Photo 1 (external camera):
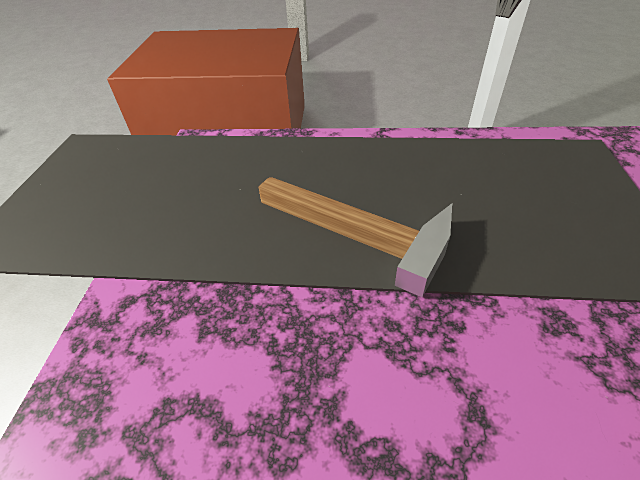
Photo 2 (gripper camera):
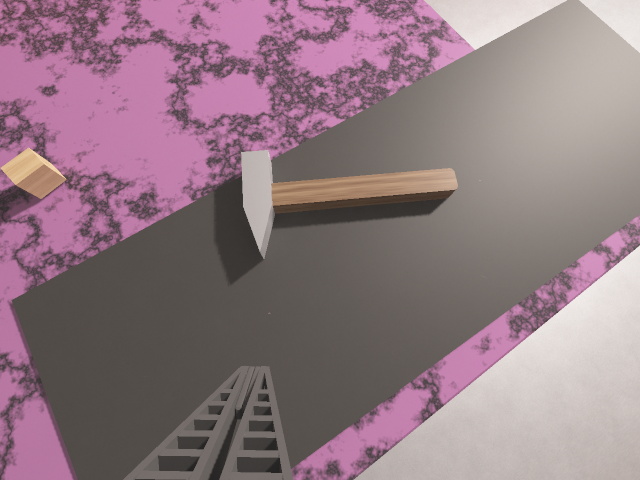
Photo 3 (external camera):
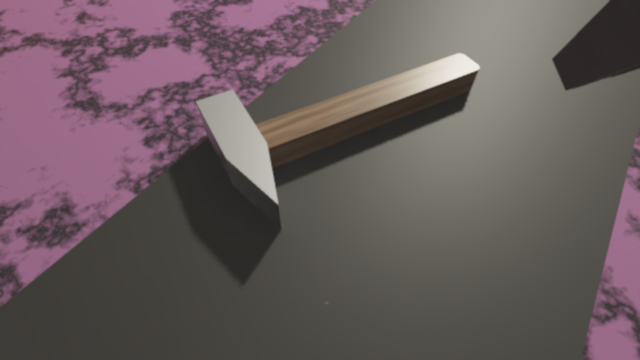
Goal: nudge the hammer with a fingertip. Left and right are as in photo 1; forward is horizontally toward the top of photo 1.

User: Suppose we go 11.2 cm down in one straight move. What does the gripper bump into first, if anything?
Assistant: Nothing
